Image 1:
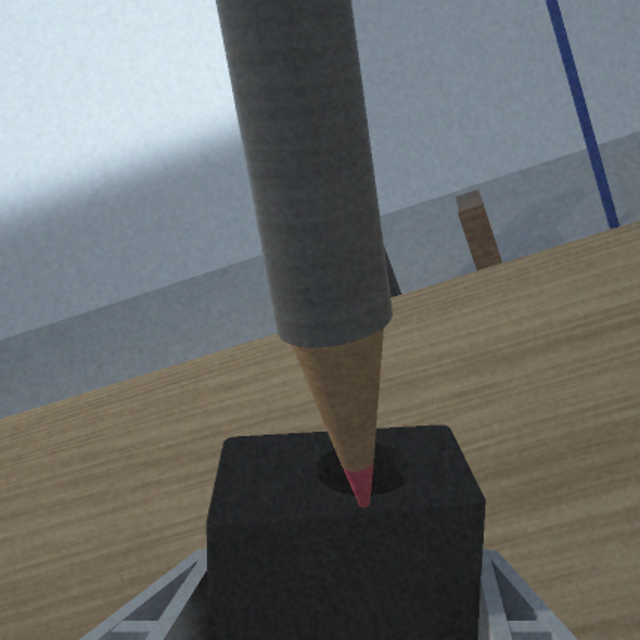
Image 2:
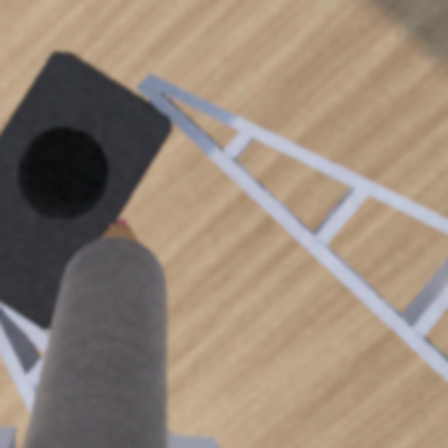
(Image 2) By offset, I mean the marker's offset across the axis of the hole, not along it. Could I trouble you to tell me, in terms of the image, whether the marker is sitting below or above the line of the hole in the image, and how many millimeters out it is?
Below, 9 mm

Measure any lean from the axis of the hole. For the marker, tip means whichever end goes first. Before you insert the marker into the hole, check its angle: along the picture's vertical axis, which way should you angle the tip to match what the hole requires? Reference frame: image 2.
Down

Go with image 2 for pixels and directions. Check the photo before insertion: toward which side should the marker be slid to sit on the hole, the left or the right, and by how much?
The left, 12 mm

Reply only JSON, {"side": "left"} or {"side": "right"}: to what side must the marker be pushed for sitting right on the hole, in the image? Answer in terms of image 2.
{"side": "left"}
